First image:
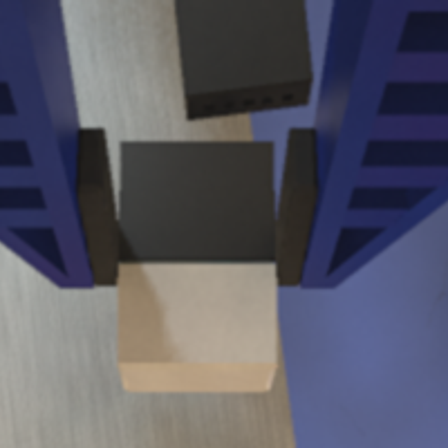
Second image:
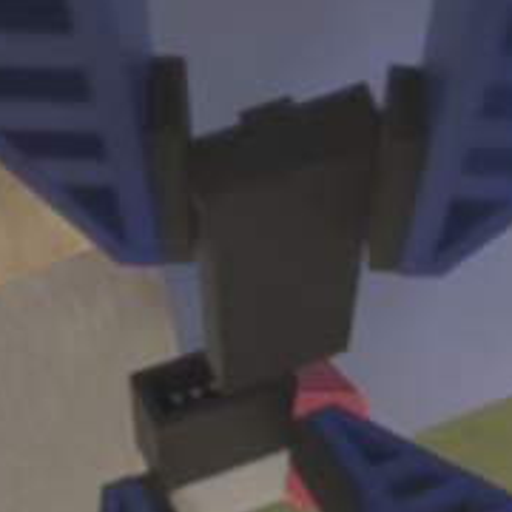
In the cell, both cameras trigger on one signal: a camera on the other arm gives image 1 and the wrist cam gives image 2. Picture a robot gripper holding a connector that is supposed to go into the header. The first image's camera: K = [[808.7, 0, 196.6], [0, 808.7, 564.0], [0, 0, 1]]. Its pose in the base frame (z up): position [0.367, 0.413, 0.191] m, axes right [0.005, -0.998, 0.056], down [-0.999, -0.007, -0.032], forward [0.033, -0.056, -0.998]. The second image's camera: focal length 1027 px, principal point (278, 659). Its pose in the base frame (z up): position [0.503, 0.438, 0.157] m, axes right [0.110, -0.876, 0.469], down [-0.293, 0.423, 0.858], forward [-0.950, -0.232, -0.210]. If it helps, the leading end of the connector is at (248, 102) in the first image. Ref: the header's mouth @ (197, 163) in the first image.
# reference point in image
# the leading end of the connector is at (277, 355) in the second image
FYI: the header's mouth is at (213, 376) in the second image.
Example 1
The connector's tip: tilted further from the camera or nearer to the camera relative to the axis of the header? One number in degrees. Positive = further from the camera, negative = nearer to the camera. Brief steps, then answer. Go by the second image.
If it were straight, the connector would be seen about 38° from end-on
It's seen about 30° from end-on
Its back end leans 38 - 30 = 8° nearer to the camera, so its tip points further from the camera
Answer: 8
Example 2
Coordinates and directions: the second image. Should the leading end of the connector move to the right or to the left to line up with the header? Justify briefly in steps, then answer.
Tip at (277, 355), header at (213, 376)
Gap along the axis ≈ 4.6 mm
Pushed straight in, it lands at (274, 384)
Its miss has a component of 61.0 px to the right
Scale that way ≈ 9.91 px/mm
Offset = 61.0 / 9.91 = 6.2 mm
Answer: left
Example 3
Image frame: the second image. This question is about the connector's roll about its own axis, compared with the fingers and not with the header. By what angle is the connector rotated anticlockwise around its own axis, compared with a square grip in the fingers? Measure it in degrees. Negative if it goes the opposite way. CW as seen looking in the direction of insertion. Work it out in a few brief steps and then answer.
Across its tip, its midline runs from (215, 378) to (339, 333)
Square in the fingers, that would run from (210, 352) to (344, 357)
So it's rolled about 24° anticlockwise
Answer: 24
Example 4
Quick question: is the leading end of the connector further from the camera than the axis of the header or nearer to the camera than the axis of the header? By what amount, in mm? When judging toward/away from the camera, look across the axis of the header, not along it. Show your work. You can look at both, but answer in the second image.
The second image: tip at (277, 355), header at (213, 376)
The first image: tip at (248, 102), header at (197, 163)
Let g be the gap along the axis, d the offset away from the second image's camera, and s the offset to the right in the second image
s ≈ 6.2 mm
In the second image it looks 2.2 mm out along the axis: 0.6 g + 0.8 d - 0.04 s = 2.2
In the first image it looks 5.6 mm out along the axis: 0.83 g - 0.49 d + 0.25 s = 5.6
Solving: g = 4.6 mm, d = -0.4 mm
Answer: 0.4 mm nearer
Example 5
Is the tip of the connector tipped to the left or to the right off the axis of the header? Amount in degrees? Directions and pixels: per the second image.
2° right
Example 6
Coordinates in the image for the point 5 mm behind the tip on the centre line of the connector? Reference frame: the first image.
(243, 54)
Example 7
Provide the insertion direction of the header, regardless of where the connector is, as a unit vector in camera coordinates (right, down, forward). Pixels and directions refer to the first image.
[0.00, 0.99, -0.12]
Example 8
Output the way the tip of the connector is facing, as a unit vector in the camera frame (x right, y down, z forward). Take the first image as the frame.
[0.11, 0.99, -0.01]
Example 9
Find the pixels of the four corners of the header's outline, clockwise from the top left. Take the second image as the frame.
(144, 379), (263, 339), (282, 373), (162, 416)
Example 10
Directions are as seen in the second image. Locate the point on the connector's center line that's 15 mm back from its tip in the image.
(280, 261)
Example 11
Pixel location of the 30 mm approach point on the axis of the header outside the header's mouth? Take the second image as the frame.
(217, 122)
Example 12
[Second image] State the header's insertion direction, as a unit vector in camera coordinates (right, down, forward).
[-0.07, 0.37, 0.93]
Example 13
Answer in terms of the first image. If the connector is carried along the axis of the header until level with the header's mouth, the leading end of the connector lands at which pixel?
(248, 143)
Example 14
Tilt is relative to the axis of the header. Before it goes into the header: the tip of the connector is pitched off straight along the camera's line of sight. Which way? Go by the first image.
Away from the lens
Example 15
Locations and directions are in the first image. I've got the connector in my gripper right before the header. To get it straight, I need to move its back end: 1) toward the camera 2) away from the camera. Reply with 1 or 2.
2
